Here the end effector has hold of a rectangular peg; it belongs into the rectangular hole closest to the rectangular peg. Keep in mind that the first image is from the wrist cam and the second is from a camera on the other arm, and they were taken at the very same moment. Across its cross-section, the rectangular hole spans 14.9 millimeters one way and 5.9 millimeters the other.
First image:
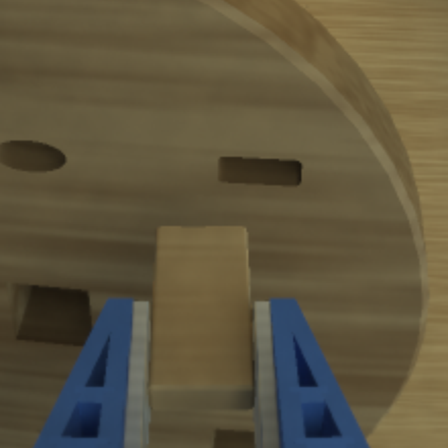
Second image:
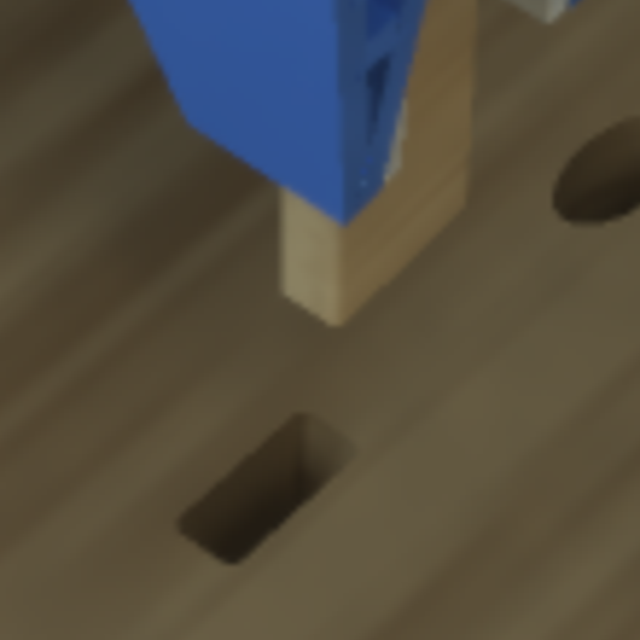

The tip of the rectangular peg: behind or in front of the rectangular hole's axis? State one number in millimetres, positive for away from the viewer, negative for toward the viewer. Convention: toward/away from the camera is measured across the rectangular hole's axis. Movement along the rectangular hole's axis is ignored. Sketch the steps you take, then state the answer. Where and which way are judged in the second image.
The second image: tip at (374, 247), rectangular hole at (268, 487)
The first image: tip at (201, 237), rectangular hole at (259, 171)
Let g be the gap along the axis, d the offset away from the second image's camera, and s the offset to the right in the second image
s ≈ 5.6 mm
In the second image it looks 17.0 mm out along the axis: 0.62 g + 0.78 d - 0.01 s = 17.0
In the first image it looks -8.4 mm across the axis (right is positive): -0.8 d - 0.6 s = -8.4
Solving: g = 19.6 mm, d = 6.3 mm
=> 6.3
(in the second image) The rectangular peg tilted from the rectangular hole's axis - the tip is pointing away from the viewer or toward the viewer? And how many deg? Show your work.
If it were straight, the rectangular peg would be seen about 42° from end-on
It's seen about 38° from end-on
Its tail end leans 42 - 38 = 4° toward the viewer, so its tip points away from the viewer
=> away, 4°
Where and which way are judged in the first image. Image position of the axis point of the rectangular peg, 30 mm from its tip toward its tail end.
(201, 380)
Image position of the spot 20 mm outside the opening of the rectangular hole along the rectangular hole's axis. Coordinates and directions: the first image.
(252, 247)
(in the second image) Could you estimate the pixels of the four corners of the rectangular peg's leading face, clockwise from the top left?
(285, 292), (411, 170), (462, 203), (337, 326)
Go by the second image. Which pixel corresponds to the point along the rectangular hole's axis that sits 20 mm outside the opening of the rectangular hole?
(286, 303)
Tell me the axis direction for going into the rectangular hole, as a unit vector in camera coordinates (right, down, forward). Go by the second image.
[-0.01, 0.54, 0.84]
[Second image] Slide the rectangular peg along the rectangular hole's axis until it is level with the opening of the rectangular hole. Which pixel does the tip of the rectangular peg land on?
(352, 427)
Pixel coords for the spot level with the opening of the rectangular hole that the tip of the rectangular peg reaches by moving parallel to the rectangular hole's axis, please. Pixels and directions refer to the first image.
(212, 164)
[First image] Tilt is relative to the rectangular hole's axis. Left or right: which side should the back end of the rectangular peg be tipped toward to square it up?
Left
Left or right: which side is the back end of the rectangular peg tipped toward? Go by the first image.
Right
